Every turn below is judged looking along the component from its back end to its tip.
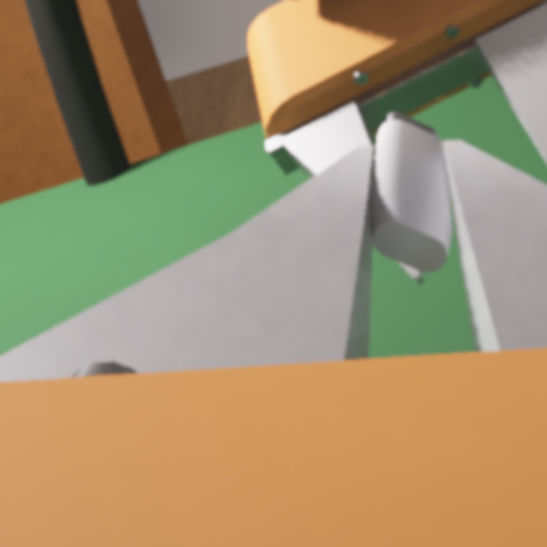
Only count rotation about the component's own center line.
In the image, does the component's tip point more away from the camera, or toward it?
away
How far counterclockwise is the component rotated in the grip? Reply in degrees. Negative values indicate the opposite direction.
-28
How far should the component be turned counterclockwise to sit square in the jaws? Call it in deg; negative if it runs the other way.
28
